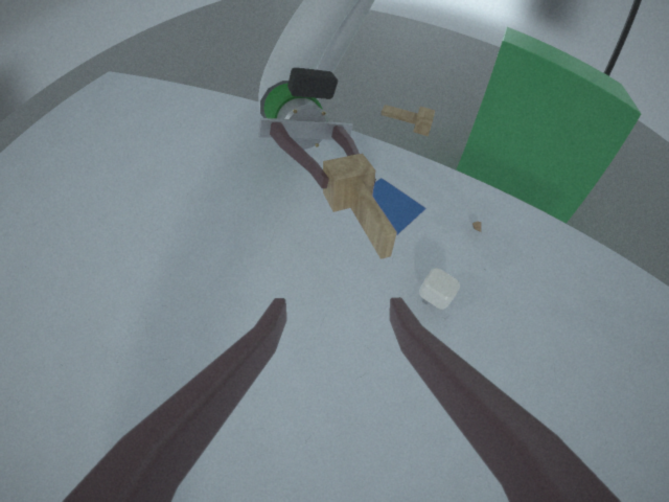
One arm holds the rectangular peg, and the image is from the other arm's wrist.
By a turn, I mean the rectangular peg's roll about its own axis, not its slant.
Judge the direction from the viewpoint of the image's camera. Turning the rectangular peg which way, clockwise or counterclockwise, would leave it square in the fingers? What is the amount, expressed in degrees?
14° clockwise
